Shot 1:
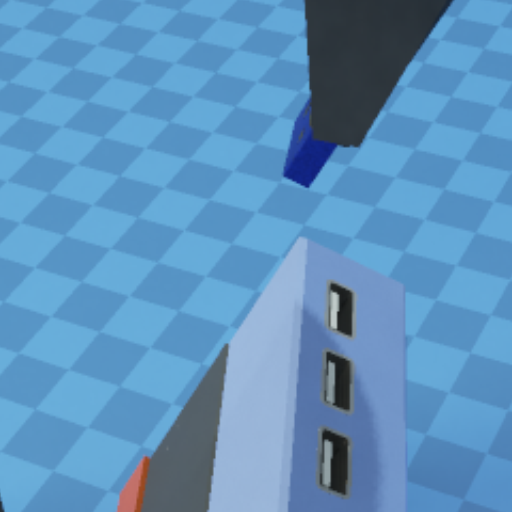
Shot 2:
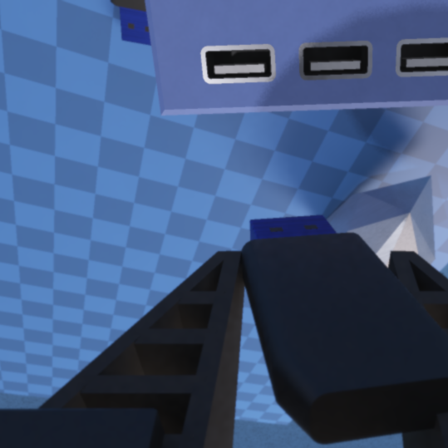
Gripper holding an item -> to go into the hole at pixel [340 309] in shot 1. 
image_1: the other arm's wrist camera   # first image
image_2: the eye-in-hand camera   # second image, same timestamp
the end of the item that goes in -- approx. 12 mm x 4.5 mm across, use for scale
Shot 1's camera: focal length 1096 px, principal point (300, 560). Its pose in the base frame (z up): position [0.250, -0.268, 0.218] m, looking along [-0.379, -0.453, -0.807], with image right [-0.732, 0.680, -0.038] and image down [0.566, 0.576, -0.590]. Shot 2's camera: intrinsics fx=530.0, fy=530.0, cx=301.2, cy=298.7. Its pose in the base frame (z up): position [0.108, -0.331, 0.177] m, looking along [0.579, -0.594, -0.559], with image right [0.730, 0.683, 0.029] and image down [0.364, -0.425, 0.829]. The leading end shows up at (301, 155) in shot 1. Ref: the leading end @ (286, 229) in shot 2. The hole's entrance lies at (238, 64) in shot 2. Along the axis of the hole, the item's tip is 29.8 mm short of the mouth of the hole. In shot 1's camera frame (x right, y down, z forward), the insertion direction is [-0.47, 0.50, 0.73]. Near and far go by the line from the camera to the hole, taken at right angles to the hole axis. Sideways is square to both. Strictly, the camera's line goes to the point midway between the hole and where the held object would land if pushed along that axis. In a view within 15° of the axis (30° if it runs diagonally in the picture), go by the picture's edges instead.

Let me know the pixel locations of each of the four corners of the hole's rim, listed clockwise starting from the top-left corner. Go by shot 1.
(330, 281), (353, 292), (351, 337), (327, 327)
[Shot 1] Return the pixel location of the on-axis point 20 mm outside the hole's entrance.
(398, 231)
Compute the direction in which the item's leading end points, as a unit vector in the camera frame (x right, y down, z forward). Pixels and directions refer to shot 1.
[-0.42, 0.35, 0.84]
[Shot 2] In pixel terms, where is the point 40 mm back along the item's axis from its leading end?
(363, 369)
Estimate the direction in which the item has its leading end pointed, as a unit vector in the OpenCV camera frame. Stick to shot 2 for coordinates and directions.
[-0.21, -0.45, 0.87]
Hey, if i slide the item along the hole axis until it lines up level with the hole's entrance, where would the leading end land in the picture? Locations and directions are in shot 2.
(288, 185)
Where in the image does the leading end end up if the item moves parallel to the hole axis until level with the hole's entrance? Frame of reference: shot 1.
(219, 287)
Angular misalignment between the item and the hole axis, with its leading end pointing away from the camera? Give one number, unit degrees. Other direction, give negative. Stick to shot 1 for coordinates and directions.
11
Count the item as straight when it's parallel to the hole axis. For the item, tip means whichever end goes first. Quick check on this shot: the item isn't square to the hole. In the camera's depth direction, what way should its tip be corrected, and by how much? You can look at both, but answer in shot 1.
Toward the camera, 11°
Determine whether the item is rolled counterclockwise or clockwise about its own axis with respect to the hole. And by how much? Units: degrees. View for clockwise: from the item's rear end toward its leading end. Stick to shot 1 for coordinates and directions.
Clockwise, 2°
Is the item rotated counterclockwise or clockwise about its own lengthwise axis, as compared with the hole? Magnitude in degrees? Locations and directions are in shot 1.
Clockwise, 2°
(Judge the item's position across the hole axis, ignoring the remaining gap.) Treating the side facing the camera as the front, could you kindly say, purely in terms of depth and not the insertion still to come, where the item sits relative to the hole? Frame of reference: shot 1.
In front of it
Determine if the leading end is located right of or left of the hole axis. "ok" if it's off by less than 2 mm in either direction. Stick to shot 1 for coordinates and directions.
Left
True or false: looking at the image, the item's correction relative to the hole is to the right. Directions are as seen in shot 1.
True
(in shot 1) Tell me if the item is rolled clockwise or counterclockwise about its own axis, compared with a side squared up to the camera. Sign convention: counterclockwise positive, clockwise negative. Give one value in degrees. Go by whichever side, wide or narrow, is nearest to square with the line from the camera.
14
